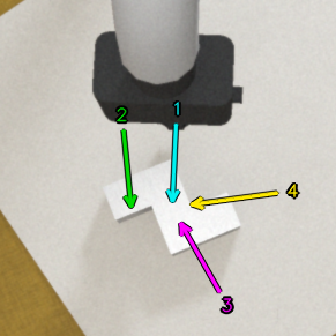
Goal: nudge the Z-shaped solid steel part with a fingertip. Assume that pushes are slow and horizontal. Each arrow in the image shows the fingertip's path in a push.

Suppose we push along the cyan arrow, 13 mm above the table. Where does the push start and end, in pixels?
From [176, 124] to [172, 200]

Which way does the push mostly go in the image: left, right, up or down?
down

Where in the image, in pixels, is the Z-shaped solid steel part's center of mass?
[172, 208]

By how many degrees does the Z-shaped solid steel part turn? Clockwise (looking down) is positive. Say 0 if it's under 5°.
0
